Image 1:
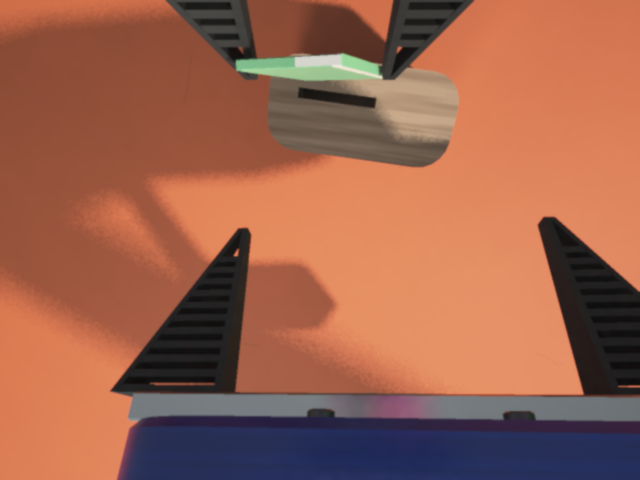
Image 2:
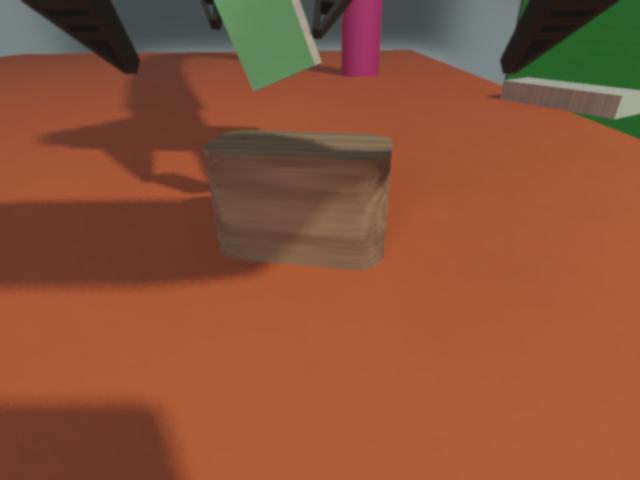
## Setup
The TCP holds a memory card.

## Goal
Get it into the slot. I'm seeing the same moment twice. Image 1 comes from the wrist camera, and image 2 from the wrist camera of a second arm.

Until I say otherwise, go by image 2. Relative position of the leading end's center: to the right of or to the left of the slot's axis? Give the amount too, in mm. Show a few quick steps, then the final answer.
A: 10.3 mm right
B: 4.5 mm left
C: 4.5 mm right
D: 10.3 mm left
Leading end at (287, 77), slot at (277, 139)
Gap along the axis ≈ 18.6 mm
Pushed straight in, it lands at (290, 134)
Its miss has a component of 13.0 px to the right
Scale that way ≈ 2.91 px/mm
Offset = 13.0 / 2.91 = 4.5 mm
Final answer: C
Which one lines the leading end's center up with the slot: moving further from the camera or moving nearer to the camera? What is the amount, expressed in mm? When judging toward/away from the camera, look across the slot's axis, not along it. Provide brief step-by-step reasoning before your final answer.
Leading end at (287, 77), slot at (277, 139)
Gap along the axis ≈ 18.6 mm
Pushed straight in, it lands at (290, 134)
Its miss has a component of 3.8 px further from the camera
Scale that way ≈ 0.76 px/mm
Offset = 3.8 / 0.76 = 5.0 mm
Final answer: 5.0 mm nearer
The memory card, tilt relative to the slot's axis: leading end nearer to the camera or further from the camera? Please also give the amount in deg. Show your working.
If it were straight, the memory card would be seen about 83° from end-on
It's seen about 88° from end-on
Its rear end leans 88 - 83 = 5° further from the camera, so its leading end points nearer to the camera
Final answer: 5° nearer
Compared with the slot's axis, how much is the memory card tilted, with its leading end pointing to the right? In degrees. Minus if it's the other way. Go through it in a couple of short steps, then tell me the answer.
Leading end at (287, 77)
20 mm back along its center line: (261, 11)
If it were straight, that would be at (283, 5)
The difference has a component of 23.0 px to the left
At about 3.32 px/mm, that's 23.0 / 3.32 = 6.9 mm
Its rear end leans asin(6.9 / 20) = 20° that way, so its leading end points to the right
Final answer: +20
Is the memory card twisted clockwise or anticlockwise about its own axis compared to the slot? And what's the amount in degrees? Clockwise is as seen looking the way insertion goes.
7° anticlockwise
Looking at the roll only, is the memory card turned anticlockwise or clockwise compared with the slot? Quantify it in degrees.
7° anticlockwise
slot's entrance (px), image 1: (336, 97)
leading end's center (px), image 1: (347, 75)
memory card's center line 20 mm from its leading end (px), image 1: (313, 68)
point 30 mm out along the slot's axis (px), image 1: (330, 98)
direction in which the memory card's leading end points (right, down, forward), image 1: [0.44, -0.30, 0.85]
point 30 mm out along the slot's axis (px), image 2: (270, 39)
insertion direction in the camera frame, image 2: [0.01, 0.87, 0.49]
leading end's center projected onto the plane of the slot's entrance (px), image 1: (348, 78)
